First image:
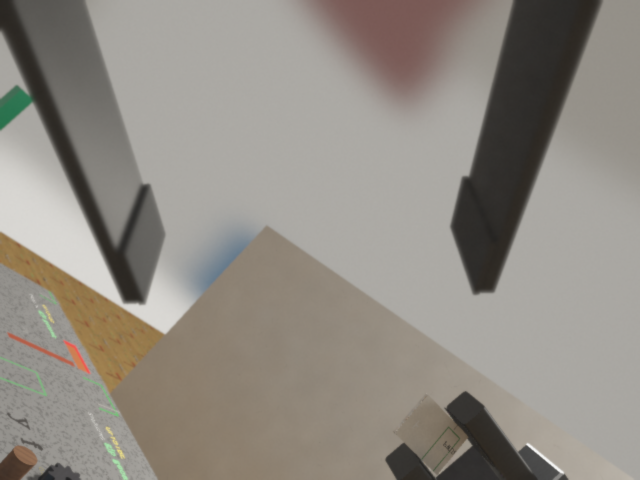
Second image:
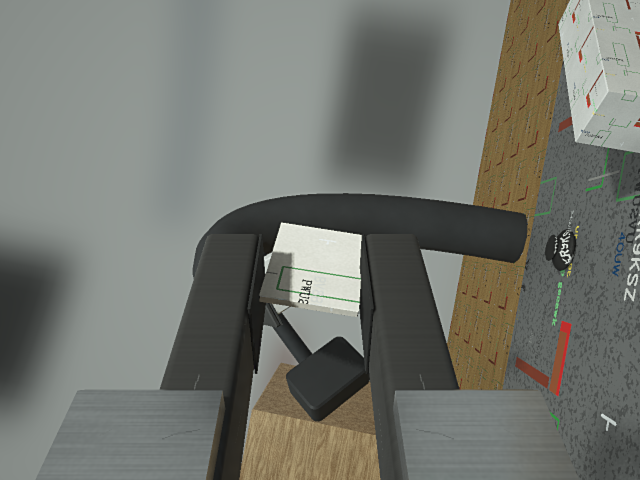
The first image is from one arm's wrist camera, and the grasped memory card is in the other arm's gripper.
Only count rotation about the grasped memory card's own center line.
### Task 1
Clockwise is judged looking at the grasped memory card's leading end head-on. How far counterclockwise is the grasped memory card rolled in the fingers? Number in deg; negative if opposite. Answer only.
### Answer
6
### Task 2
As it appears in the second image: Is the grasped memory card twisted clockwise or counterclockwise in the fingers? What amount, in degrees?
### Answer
Clockwise, 6°
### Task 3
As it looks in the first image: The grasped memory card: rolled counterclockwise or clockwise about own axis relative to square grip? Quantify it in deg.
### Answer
Counterclockwise, 6°
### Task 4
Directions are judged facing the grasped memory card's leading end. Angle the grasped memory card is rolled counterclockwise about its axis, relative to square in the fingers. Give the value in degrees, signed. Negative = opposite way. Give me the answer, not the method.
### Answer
6
